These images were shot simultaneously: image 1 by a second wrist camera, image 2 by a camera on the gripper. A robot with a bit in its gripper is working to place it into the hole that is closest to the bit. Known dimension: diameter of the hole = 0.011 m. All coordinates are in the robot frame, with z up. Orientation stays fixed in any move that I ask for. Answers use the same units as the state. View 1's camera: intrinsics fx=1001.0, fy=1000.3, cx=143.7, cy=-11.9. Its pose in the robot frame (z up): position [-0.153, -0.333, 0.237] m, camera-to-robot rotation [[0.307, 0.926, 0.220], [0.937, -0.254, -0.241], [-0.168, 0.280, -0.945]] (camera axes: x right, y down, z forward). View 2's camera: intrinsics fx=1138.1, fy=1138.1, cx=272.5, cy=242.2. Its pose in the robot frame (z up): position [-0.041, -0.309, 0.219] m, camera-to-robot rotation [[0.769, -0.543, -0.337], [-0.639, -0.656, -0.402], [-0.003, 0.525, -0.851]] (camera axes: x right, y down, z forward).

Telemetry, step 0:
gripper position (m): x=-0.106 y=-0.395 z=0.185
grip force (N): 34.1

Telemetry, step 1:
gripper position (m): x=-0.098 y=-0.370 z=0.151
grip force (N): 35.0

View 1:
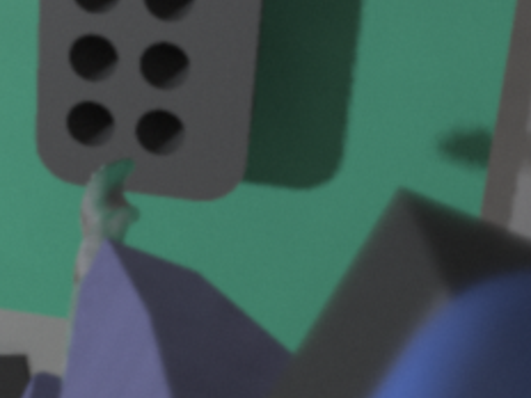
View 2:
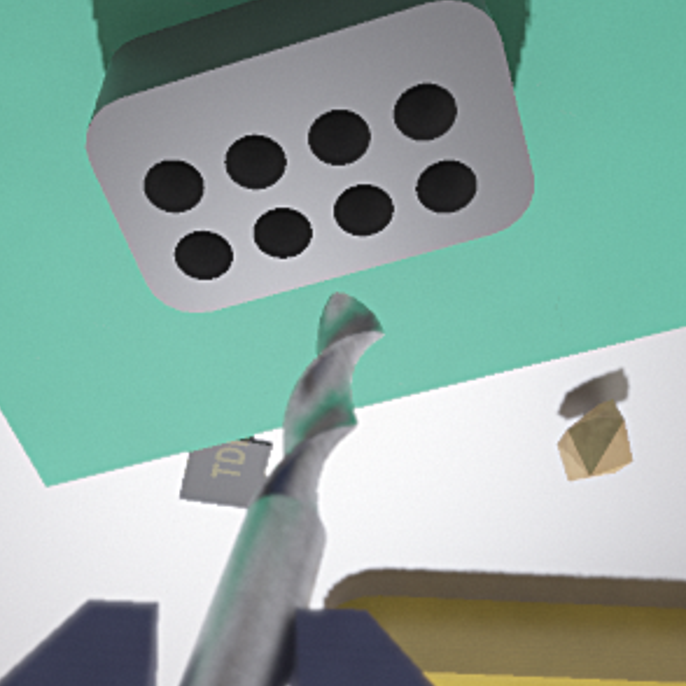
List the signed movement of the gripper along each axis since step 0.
x=0.008 y=0.025 z=-0.034
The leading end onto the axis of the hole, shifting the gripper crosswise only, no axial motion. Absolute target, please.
x=-0.097 y=-0.369 z=0.151
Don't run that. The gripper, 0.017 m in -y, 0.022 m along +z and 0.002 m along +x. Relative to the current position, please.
x=0.002 y=-0.017 z=0.022
